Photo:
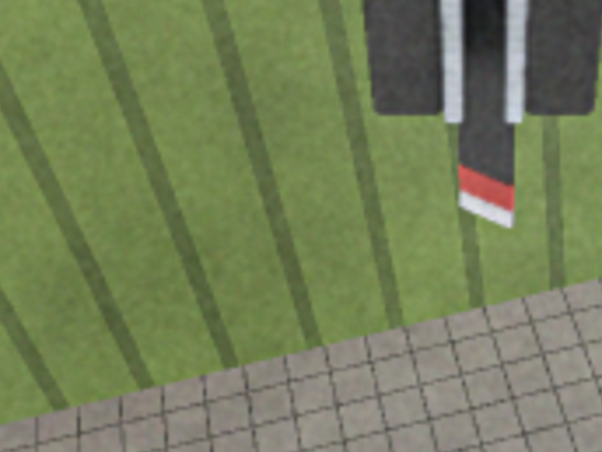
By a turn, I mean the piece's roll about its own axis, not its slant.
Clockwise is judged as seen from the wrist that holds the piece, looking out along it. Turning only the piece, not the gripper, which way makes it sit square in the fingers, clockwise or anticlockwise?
anticlockwise
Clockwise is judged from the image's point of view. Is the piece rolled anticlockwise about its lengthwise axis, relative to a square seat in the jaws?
no
